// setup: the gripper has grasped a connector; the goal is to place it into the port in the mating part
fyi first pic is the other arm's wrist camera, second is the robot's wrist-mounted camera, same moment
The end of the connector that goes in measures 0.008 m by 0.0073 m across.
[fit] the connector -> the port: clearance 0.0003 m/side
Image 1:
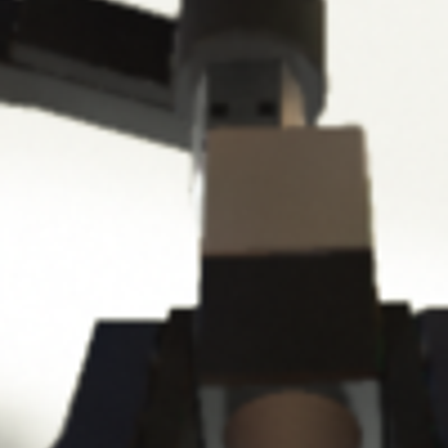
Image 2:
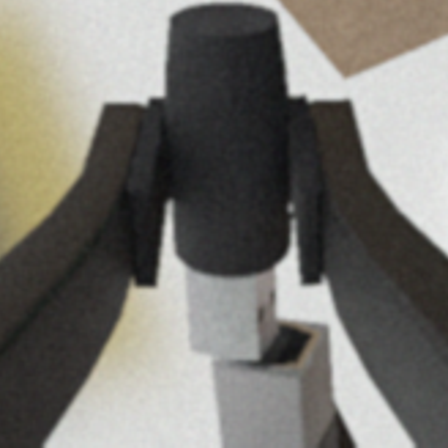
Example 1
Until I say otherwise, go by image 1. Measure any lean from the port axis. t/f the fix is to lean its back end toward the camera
false

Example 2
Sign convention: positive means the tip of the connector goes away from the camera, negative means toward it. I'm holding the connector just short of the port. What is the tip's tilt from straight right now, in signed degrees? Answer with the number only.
2

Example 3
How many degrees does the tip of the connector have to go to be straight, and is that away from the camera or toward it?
2°, toward the camera

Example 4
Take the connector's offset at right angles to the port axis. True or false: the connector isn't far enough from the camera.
False

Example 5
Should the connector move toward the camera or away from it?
toward

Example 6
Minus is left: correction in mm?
3.0 mm

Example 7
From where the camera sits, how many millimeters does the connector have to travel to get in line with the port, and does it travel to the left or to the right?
3.0 mm, to the right

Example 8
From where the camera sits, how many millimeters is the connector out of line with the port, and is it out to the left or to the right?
3.0 mm, to the left
